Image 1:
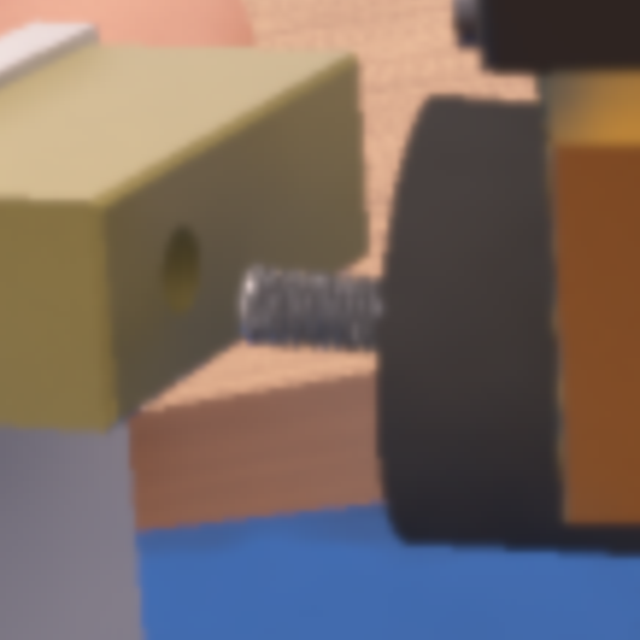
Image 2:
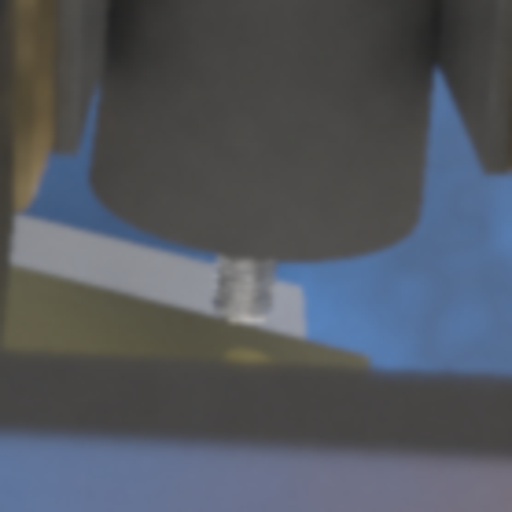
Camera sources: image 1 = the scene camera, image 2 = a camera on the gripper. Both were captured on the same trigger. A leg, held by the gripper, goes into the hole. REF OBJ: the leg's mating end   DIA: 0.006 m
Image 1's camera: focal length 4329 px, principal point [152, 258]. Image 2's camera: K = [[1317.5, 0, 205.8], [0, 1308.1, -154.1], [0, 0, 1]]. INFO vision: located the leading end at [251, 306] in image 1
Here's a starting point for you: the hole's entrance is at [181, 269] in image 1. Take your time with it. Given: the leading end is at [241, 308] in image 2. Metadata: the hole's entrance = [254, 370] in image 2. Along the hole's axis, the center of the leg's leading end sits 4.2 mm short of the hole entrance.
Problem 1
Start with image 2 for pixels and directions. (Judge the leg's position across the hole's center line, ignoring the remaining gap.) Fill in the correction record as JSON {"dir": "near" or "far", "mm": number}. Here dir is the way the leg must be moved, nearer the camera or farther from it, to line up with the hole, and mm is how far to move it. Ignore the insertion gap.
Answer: {"dir": "near", "mm": 2.8}
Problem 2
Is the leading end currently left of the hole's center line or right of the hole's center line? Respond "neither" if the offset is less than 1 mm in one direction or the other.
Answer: left
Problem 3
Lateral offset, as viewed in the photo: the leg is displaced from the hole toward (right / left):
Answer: Left
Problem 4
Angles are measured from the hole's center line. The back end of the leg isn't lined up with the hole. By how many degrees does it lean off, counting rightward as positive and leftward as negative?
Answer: -10°
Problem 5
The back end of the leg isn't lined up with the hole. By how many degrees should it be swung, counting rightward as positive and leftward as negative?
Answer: +10°
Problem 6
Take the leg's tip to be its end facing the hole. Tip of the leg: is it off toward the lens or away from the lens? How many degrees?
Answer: Toward the lens, 2°
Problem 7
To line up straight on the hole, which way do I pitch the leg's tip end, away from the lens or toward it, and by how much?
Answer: Away from the lens, 2°
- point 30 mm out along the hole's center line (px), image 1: [578, 289]
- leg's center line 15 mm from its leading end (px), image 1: [456, 320]
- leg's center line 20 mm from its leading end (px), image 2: [262, 114]
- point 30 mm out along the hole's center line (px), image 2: [340, 89]
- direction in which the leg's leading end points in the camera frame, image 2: [-0.09, 0.99, 0.14]
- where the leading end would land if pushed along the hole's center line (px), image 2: [230, 345]
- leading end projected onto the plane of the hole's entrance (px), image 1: [198, 303]
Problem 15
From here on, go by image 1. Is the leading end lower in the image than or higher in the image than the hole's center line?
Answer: lower
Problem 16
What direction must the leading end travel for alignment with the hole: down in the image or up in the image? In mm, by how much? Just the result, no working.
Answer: 2.4 mm up
